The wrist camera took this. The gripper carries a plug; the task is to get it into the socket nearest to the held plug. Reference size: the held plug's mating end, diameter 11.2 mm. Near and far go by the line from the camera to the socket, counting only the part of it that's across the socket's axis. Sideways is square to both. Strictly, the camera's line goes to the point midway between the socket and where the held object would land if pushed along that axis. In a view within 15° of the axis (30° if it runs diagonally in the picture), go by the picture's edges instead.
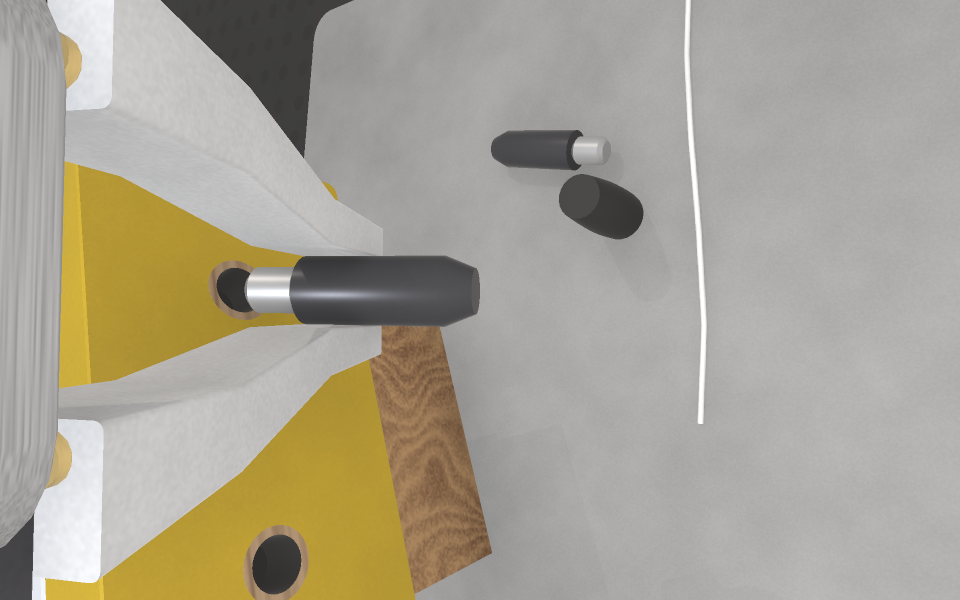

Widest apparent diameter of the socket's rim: 50 px
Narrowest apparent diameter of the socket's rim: 40 px
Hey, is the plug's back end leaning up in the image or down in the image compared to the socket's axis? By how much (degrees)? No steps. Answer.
Down, 30°
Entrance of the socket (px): [240, 289]
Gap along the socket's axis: 4 mm
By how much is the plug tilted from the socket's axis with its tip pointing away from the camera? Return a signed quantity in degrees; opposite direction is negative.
-14
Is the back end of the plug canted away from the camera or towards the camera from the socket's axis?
Away
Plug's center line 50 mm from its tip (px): [454, 291]
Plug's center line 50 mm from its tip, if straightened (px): [392, 199]
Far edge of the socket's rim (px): [256, 279]
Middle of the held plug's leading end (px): [254, 289]
